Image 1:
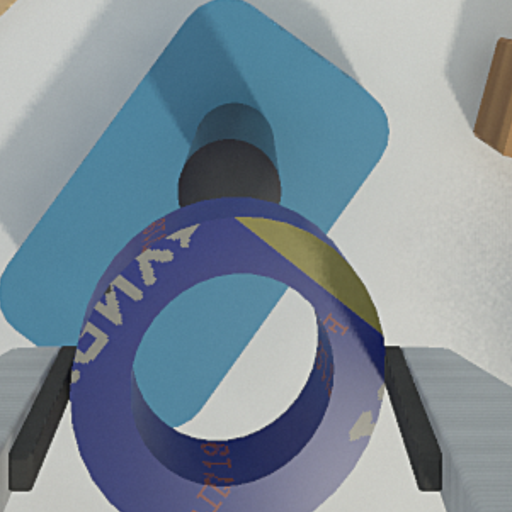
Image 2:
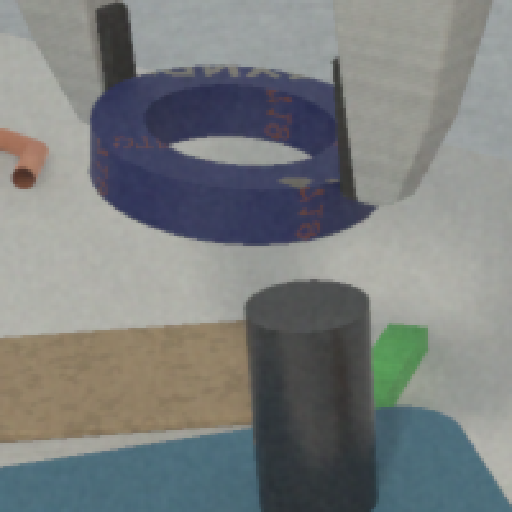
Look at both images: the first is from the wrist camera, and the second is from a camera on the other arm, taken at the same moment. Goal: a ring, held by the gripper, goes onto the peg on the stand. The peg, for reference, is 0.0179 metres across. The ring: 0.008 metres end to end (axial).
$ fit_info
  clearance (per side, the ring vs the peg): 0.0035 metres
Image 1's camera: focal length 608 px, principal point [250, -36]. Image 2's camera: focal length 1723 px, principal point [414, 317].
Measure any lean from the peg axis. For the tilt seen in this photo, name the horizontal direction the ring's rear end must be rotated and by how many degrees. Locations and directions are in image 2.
Left, 7°
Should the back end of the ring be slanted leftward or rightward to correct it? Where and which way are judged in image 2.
It should be slanted leftward.
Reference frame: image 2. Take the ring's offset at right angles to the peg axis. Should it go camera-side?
No.
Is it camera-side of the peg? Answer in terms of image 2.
Yes.
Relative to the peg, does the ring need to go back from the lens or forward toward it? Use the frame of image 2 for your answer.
Back from the lens, 9 mm.
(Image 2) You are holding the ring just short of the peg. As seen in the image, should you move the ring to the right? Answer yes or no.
Yes
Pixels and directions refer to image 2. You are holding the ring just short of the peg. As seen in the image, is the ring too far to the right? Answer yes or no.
No
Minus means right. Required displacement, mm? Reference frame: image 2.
-8 mm
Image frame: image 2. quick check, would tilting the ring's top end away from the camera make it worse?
no
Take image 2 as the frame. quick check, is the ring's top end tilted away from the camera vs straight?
no
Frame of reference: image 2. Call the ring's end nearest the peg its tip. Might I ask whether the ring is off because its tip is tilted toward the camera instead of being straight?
No
